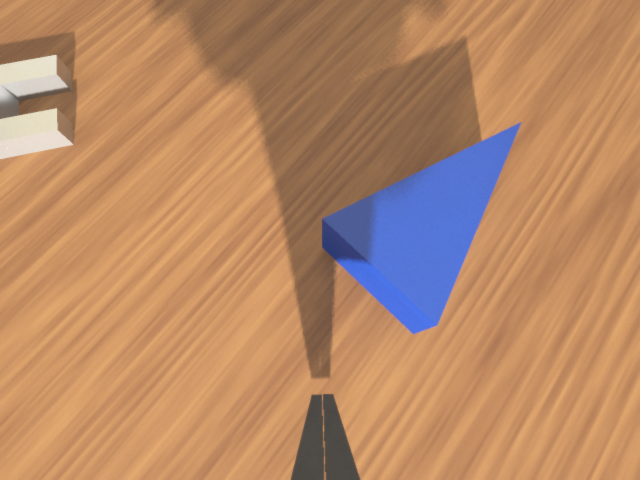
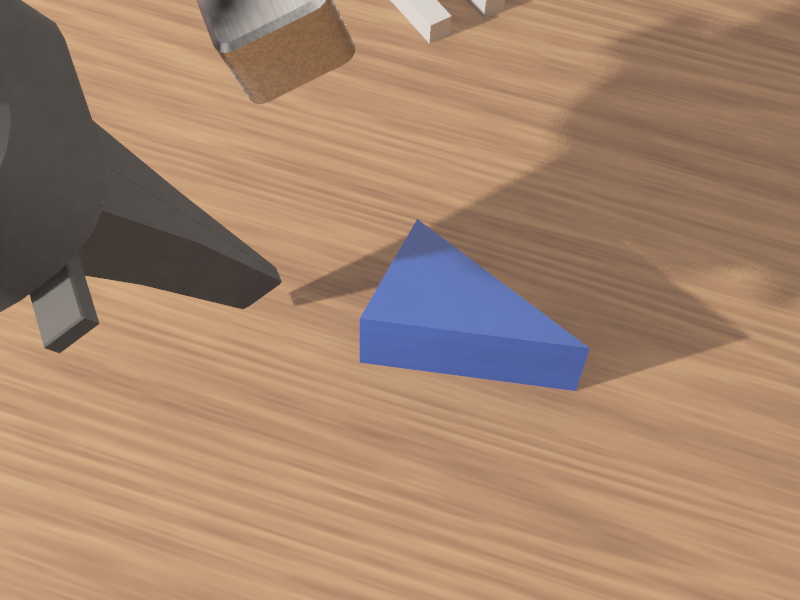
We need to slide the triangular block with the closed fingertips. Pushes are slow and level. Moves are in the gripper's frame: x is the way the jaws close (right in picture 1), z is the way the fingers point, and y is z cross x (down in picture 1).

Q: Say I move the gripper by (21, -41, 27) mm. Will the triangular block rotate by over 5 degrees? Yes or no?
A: Yes
